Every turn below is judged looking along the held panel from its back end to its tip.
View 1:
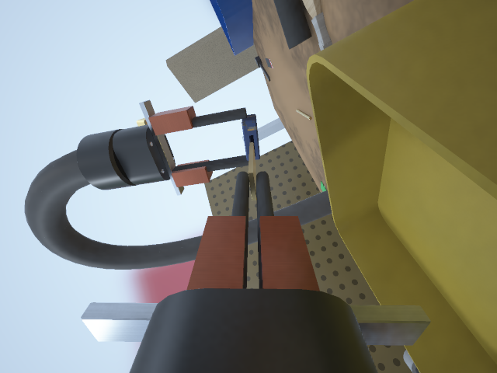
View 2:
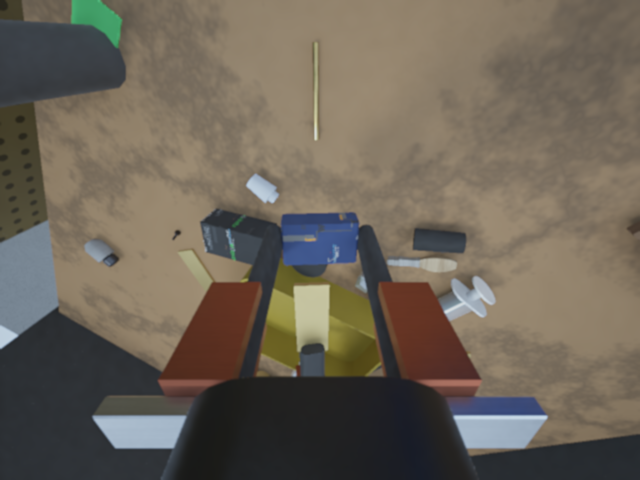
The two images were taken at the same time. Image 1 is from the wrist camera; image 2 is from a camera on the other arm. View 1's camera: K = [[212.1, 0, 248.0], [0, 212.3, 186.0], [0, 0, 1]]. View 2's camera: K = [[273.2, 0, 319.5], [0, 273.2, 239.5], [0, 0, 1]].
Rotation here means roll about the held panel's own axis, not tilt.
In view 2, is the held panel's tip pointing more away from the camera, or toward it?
Toward
